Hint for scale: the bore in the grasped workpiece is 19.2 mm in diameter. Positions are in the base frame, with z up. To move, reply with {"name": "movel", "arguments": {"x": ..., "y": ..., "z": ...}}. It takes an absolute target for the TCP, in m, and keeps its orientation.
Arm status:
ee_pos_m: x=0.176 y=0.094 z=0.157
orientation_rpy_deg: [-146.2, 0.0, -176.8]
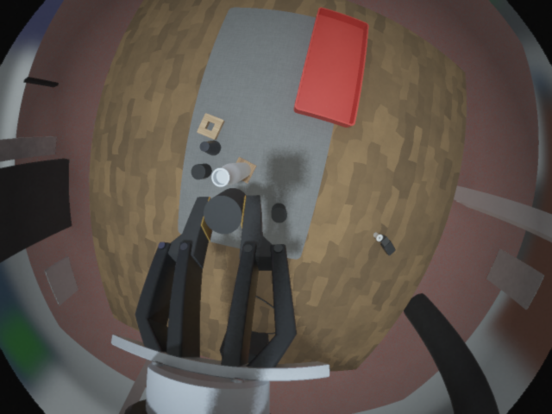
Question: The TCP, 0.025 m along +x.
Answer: {"name": "movel", "arguments": {"x": 0.201, "y": 0.094, "z": 0.157}}
